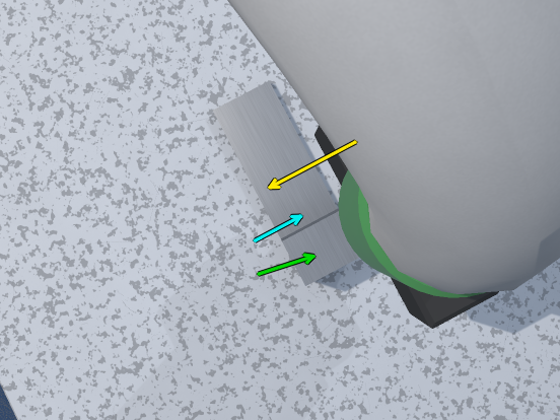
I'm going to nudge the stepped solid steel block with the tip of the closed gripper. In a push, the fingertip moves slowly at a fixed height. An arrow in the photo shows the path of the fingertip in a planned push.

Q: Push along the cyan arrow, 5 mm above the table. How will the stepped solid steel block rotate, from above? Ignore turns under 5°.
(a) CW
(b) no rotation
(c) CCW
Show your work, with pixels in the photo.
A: The push goes from [255, 240] to [300, 216].
In the photo, it goes mostly right.
The center of mass is at [305, 214].
The push's line passes through the center of mass.
Pushing right, through the center of mass, slides it with almost no turn.
Answer: b
